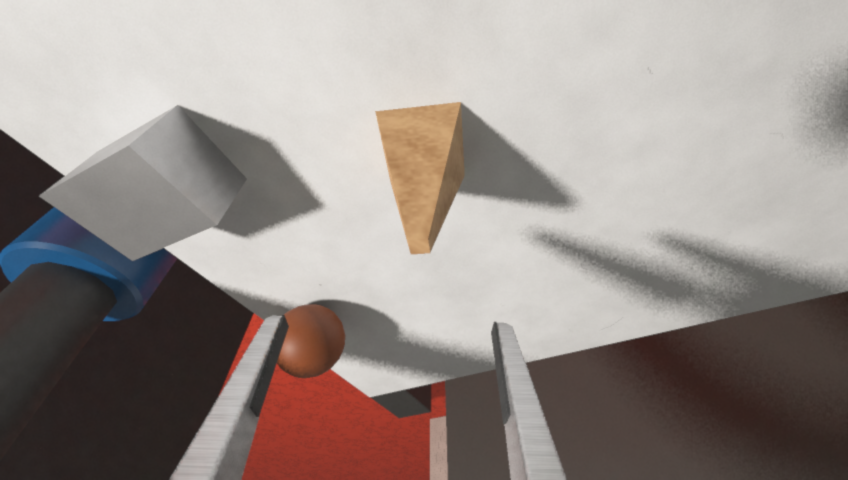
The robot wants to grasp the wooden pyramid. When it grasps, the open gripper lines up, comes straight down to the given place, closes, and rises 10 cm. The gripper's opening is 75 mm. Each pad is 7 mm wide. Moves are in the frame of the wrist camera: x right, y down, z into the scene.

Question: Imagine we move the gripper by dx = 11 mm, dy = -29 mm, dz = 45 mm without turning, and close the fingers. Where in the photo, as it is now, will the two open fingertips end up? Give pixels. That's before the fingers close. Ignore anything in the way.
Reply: [343, 240] and [497, 245]

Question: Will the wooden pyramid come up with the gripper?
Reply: No.

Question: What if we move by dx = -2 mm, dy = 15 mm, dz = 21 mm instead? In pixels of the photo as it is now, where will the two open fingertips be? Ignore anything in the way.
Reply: [300, 344] and [478, 350]

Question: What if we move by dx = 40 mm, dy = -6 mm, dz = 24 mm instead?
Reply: [400, 295] and [574, 301]

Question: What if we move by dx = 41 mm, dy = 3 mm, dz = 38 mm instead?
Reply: [404, 309] and [563, 314]

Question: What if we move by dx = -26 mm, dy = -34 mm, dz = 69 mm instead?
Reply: [285, 232] and [421, 237]
